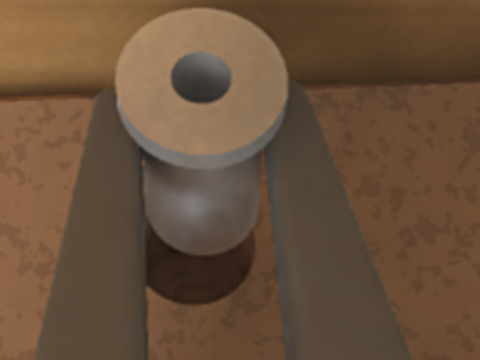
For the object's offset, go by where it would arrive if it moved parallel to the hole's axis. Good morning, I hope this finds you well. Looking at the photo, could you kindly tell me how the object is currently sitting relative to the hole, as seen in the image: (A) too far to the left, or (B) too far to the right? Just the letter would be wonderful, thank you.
B
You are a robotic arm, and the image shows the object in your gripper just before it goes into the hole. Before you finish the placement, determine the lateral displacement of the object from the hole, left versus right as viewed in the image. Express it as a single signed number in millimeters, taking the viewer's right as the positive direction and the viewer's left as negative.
+1.0 mm
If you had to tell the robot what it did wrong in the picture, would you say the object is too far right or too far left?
I'd say it's too far right.
